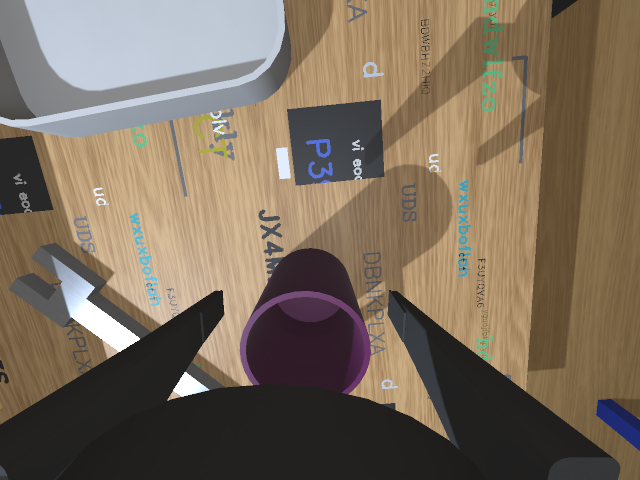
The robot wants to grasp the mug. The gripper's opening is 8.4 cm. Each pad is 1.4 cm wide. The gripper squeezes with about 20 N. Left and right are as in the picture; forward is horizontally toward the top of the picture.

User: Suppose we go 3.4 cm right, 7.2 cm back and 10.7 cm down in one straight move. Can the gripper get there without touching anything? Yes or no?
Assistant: No
